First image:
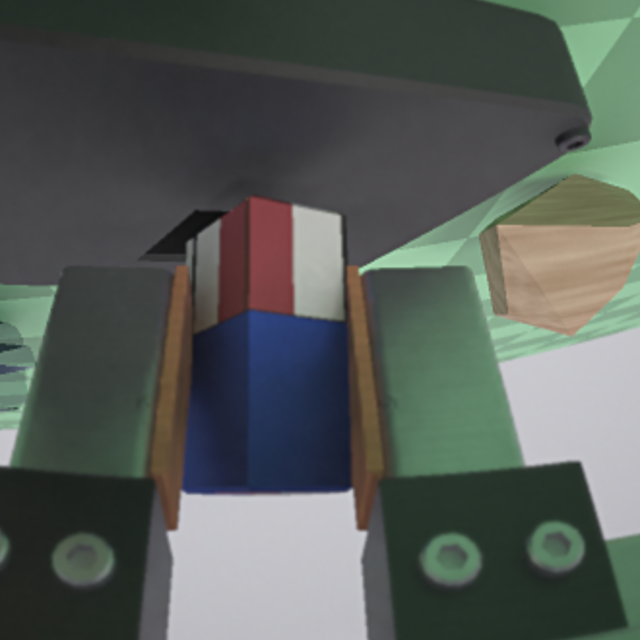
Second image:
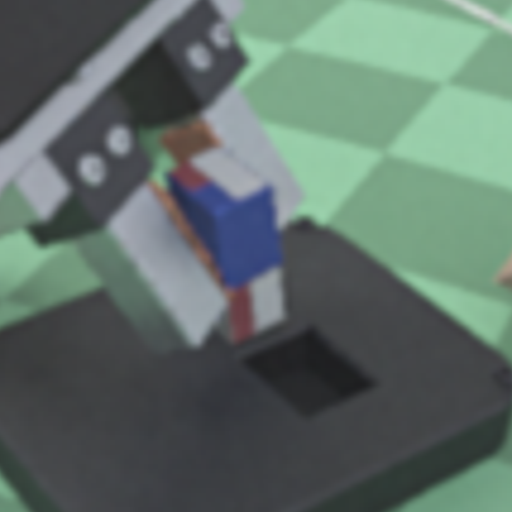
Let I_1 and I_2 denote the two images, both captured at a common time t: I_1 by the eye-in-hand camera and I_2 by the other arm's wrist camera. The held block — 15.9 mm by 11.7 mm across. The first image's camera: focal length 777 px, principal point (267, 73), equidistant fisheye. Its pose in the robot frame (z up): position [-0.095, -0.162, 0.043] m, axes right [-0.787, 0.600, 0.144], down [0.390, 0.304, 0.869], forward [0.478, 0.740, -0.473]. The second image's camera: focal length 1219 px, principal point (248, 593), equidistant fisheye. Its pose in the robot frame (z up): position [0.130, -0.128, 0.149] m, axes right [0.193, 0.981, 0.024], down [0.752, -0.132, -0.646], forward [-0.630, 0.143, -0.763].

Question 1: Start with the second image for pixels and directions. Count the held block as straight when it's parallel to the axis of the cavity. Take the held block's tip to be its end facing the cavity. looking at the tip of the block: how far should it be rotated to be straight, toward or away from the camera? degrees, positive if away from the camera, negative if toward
-6°
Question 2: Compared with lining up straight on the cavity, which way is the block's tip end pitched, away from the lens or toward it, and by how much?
Away from the lens, 6°
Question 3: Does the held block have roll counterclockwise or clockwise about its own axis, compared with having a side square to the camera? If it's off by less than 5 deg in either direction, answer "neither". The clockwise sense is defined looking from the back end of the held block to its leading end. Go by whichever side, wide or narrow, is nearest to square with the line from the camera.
Counterclockwise
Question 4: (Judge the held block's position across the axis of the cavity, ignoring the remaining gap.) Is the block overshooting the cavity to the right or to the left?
left
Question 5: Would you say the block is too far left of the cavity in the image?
Yes
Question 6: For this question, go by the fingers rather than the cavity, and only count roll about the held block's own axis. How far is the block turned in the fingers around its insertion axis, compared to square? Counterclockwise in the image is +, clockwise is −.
-29°
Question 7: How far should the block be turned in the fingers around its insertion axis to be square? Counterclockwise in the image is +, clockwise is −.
29°
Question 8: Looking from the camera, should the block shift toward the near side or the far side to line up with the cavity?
Near side
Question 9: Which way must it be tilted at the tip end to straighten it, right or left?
left
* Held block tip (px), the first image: (263, 225)
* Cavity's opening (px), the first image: (222, 239)
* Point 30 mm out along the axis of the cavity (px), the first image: (254, 461)
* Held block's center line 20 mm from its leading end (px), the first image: (263, 401)
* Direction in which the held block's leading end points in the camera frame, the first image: [0.00, -0.85, 0.53]
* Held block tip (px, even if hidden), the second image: (236, 309)
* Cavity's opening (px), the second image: (307, 368)
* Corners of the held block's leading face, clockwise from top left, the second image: (190, 301), (237, 277), (283, 317), (235, 343)
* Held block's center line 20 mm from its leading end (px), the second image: (223, 223)
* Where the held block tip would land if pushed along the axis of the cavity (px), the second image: (235, 326)
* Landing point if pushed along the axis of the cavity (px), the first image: (258, 192)
